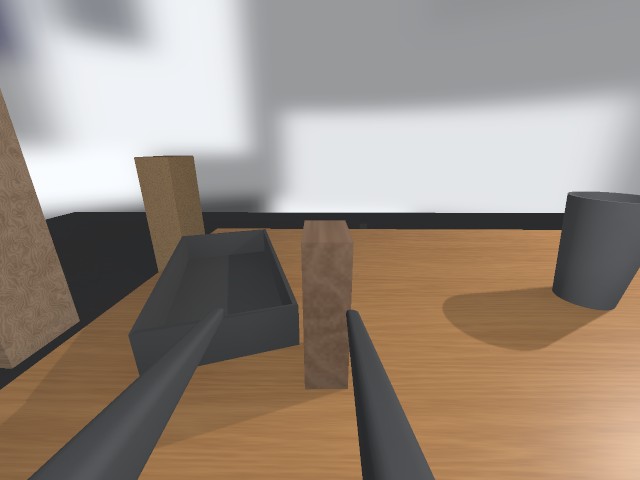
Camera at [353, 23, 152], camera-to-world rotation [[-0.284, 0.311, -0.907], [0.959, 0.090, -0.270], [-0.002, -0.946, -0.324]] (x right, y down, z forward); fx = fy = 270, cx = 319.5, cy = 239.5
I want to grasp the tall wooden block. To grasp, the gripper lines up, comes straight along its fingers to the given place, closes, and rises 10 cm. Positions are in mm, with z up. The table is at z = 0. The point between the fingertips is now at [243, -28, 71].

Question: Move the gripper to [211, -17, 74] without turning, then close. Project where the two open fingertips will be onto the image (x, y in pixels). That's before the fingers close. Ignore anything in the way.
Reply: [271, 282] and [374, 283]

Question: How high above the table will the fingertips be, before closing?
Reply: 74 mm

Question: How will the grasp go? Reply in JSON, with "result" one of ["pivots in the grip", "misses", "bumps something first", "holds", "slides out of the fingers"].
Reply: {"result": "holds"}

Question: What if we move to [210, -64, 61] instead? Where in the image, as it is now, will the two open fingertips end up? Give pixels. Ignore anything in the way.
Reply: [209, 289] and [302, 290]

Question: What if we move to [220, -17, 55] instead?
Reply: [268, 316] and [372, 318]

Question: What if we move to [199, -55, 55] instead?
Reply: [232, 290] and [321, 291]

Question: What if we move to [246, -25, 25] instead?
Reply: [235, 387] and [348, 389]
